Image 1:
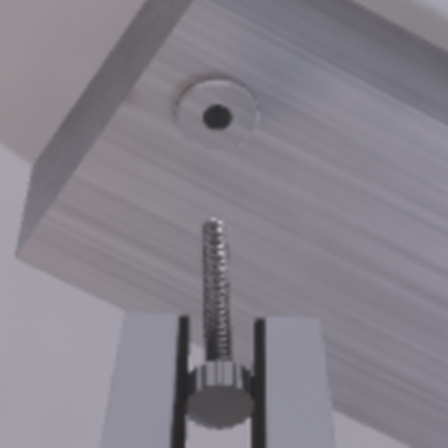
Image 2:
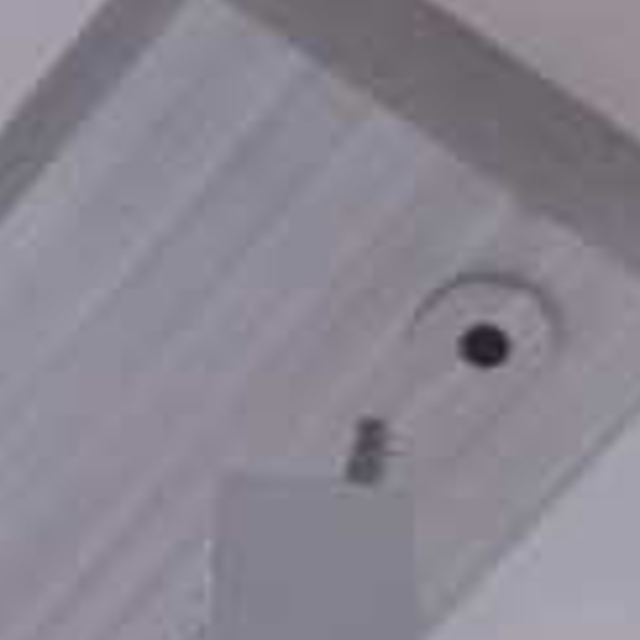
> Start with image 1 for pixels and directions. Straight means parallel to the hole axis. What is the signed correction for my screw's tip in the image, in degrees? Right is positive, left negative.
2°
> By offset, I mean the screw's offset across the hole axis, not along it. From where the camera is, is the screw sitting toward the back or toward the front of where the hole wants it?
back
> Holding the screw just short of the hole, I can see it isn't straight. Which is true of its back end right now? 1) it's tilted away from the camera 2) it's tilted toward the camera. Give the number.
1
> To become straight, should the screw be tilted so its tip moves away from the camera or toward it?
It should be tilted so its tip moves away from the camera.
